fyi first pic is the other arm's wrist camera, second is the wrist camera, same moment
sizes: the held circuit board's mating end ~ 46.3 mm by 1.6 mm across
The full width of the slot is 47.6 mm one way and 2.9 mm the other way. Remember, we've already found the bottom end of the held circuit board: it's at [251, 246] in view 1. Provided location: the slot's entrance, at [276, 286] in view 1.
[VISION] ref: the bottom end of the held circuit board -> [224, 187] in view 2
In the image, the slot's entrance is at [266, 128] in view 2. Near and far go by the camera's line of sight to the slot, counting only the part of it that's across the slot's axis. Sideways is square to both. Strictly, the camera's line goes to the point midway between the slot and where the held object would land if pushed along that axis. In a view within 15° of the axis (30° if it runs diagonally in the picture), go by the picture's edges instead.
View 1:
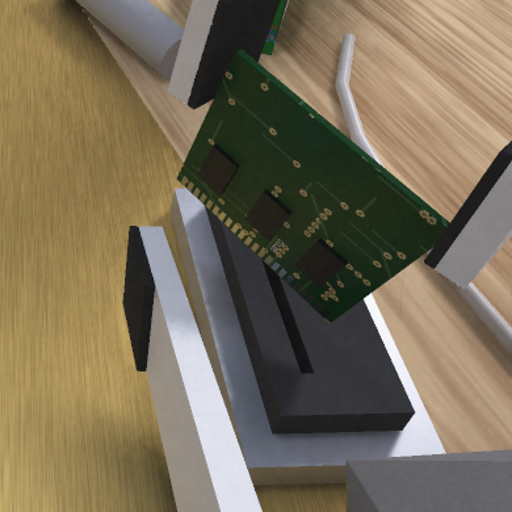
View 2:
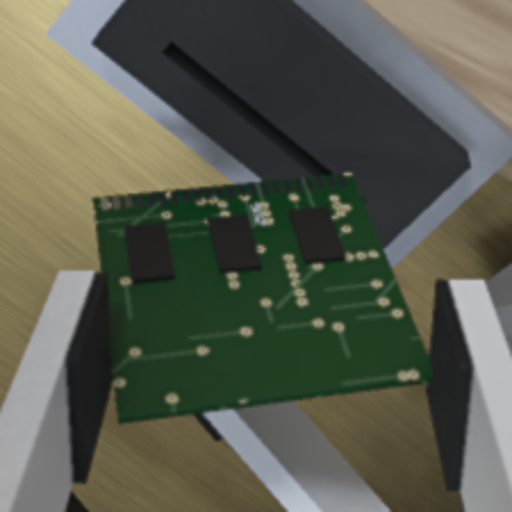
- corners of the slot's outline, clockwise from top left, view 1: [245, 214], [256, 214], [314, 373], [301, 373]
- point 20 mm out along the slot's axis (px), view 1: [299, 229]
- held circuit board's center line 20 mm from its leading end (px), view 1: [281, 209]
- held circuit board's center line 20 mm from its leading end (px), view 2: [244, 261]
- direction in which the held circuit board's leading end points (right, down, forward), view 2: [-0.21, -0.61, 0.77]
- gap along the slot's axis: 13.3 mm
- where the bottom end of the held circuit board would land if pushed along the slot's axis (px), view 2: [231, 156]
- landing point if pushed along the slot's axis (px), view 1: [239, 283]
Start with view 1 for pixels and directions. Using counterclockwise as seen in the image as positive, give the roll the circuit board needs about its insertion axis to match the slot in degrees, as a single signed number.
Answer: -39
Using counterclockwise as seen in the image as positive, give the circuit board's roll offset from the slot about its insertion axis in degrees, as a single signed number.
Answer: 39
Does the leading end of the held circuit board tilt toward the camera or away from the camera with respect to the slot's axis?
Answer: away
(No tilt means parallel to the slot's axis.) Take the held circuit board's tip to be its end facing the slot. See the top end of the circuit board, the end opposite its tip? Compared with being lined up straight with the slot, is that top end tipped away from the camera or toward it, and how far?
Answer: Toward the camera, 17 degrees.
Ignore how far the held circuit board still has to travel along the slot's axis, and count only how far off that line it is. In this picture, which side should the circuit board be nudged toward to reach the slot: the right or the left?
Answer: It should be nudged toward the right.
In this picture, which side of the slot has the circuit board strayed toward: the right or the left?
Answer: It has strayed toward the left.
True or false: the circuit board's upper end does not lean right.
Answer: false
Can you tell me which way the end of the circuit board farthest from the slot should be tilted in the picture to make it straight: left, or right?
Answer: Left
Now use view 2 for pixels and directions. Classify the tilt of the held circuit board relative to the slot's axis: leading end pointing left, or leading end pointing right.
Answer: left
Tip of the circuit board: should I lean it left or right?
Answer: Right.
